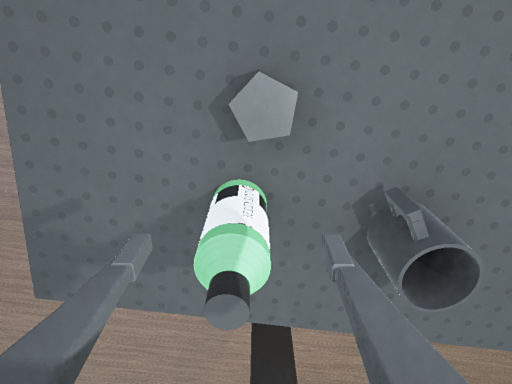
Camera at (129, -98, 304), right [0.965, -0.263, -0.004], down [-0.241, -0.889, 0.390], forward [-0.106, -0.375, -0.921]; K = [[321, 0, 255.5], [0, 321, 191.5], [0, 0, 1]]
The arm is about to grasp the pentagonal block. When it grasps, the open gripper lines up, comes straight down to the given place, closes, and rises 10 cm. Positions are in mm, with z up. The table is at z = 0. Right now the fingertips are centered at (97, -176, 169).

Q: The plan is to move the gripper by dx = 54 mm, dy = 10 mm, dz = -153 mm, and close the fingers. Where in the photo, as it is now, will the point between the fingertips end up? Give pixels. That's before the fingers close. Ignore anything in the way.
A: (301, 129)

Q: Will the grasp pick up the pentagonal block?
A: No

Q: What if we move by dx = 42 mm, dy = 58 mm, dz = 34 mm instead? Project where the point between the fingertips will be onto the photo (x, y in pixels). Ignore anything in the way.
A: (303, 114)

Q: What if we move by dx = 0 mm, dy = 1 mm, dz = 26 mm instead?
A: (231, 272)

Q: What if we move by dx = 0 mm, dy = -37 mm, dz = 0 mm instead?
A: (256, 299)

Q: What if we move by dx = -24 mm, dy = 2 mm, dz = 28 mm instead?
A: (174, 286)
